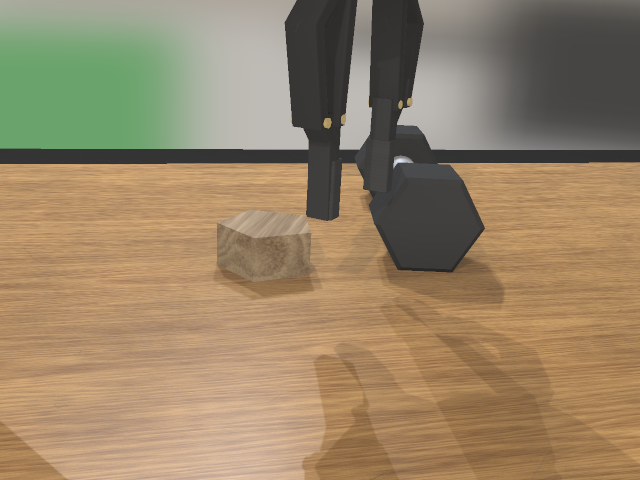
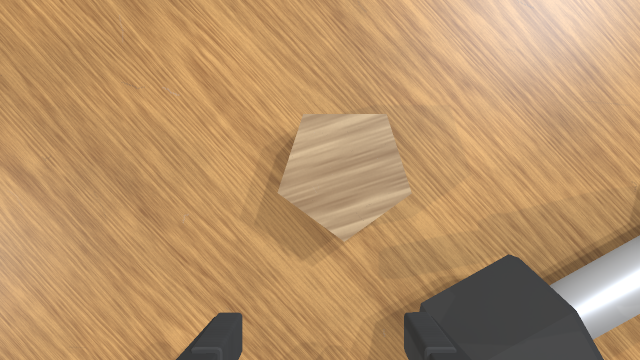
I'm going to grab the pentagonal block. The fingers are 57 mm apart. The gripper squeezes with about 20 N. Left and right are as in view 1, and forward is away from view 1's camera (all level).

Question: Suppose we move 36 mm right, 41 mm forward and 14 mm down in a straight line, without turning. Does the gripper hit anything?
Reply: Yes
